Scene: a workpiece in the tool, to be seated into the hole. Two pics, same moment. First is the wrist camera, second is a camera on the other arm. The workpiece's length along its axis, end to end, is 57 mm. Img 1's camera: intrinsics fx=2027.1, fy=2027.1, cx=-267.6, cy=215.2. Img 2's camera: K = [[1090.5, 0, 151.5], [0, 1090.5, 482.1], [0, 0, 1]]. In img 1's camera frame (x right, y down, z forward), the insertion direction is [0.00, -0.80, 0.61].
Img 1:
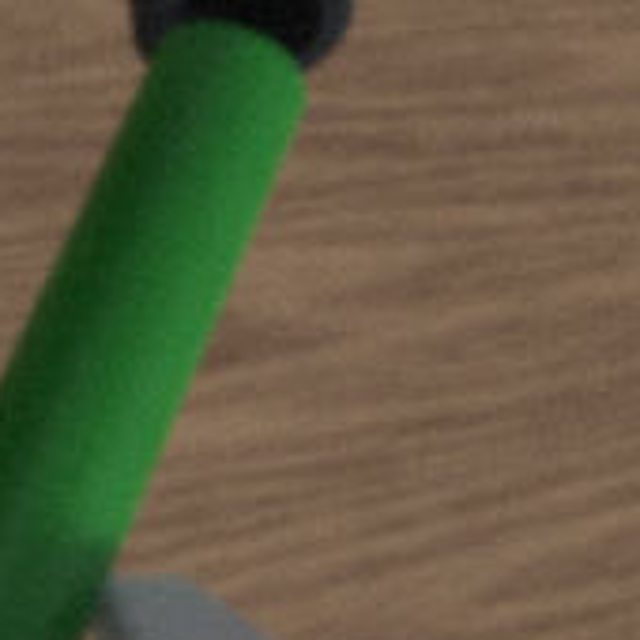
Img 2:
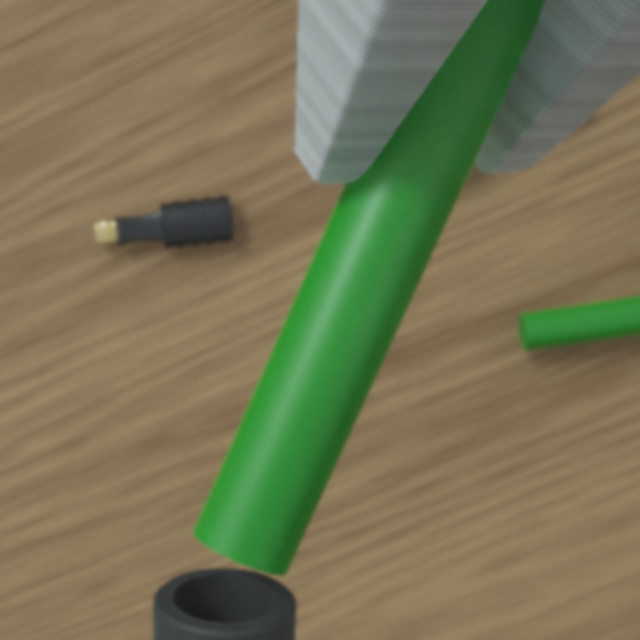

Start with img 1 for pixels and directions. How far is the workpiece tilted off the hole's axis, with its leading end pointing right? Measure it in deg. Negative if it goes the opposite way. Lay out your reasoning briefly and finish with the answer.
Leading end at (228, 81)
30 mm back along its center line: (60, 455)
If it were straight, that would be at (308, 498)
The difference has a component of 233.5 px left
At about 18.55 px/mm, that's 233.5 / 18.55 = 12.6 mm
Its back end leans asin(12.6 / 30) = 25° that way, so its leading end points right
Final answer: +25
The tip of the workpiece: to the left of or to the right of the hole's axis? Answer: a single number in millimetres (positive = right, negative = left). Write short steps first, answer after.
Leading end at (228, 81), hole at (243, 27)
Gap along the axis ≈ 4.5 mm
Pushed straight in, it lands at (218, 28)
Its miss has a component of 24.8 px left
Scale that way ≈ 16.01 px/mm
Offset = 24.8 / 16.01 = 1.5 mm
Final answer: -1.5
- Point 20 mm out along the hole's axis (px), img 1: (294, 280)
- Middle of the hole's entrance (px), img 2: (224, 597)
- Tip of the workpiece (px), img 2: (239, 552)
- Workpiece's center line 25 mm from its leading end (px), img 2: (347, 311)
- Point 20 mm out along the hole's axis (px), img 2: (228, 401)
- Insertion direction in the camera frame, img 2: [0.01, 0.93, 0.37]
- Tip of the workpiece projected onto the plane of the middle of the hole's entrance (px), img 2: (238, 593)
